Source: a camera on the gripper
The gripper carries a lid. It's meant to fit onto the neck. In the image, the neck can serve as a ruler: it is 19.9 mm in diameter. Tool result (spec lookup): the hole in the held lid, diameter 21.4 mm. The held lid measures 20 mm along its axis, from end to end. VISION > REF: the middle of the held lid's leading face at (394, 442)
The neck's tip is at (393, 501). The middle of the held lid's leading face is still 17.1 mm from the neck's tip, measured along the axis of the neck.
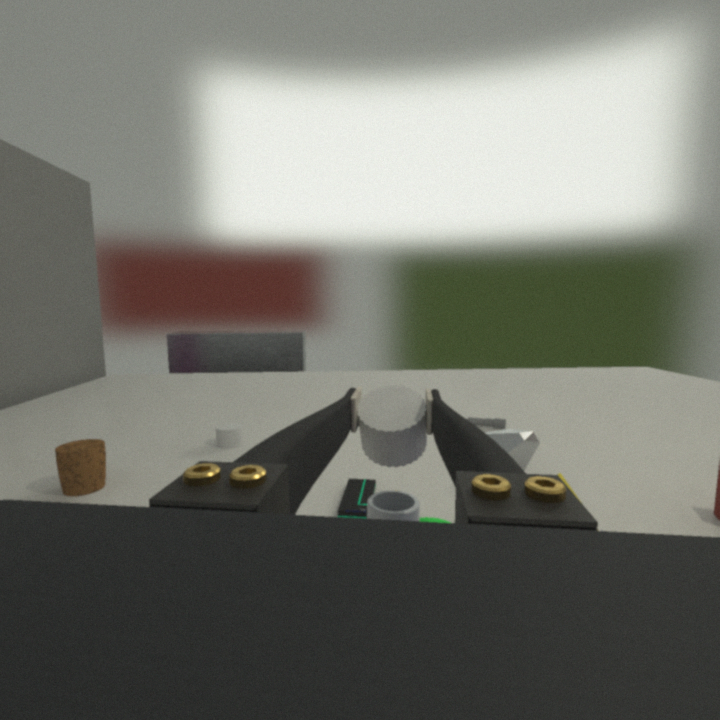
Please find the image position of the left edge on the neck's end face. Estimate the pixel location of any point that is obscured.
(367, 500)
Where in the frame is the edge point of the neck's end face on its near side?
(393, 513)
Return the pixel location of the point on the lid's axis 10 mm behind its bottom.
(392, 424)
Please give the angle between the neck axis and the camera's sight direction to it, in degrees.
64
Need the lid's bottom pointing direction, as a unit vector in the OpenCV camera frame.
[0.10, 0.81, 0.57]
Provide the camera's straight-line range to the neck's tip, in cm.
17.4 cm
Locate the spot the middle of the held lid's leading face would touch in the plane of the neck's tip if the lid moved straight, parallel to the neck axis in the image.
(393, 480)
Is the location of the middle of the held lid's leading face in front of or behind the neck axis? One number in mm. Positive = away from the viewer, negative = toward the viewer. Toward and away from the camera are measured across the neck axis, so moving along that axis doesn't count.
+18.8
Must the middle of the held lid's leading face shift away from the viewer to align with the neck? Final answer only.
no
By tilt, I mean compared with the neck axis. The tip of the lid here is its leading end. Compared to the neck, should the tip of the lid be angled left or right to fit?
Left.
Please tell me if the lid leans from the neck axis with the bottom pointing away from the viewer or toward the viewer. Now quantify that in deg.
28 deg away
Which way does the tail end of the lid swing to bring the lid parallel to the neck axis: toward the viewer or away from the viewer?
away
